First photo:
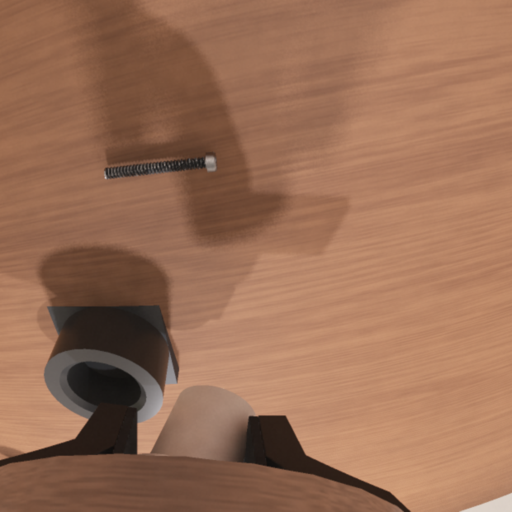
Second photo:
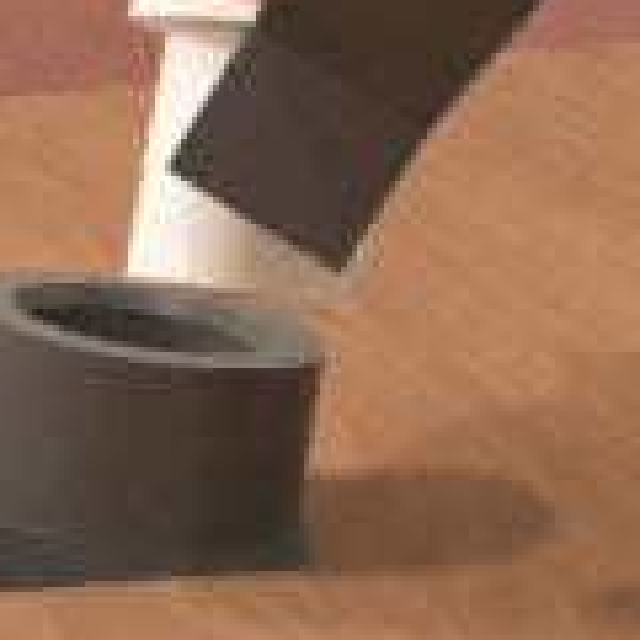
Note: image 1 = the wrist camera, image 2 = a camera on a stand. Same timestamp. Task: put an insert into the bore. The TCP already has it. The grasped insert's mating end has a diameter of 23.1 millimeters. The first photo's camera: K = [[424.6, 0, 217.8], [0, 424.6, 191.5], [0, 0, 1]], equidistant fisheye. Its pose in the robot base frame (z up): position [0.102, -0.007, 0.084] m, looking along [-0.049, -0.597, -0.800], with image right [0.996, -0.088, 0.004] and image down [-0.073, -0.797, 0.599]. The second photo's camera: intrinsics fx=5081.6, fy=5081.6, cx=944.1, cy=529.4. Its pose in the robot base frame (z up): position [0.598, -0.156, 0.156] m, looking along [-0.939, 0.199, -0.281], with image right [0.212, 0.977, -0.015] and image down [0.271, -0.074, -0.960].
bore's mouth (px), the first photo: (102, 391)
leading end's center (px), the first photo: (216, 411)
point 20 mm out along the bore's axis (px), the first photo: (88, 441)
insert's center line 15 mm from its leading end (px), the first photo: (199, 453)
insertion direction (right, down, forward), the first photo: [0.01, -0.42, 0.91]
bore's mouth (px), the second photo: (144, 318)
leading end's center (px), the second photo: (238, 298)
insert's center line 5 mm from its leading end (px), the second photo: (247, 250)
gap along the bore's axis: 12.0 mm
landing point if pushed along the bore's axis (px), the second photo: (220, 411)
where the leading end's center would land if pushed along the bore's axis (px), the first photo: (216, 380)
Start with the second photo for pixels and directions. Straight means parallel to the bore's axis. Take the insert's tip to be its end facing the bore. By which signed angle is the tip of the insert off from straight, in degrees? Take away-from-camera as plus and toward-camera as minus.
-15.8°
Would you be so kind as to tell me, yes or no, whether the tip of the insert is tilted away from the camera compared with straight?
No
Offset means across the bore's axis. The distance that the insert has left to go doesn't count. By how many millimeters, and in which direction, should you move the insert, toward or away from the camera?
37.0 mm away from the camera
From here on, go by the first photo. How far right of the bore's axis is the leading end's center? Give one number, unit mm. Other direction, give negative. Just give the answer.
34.9
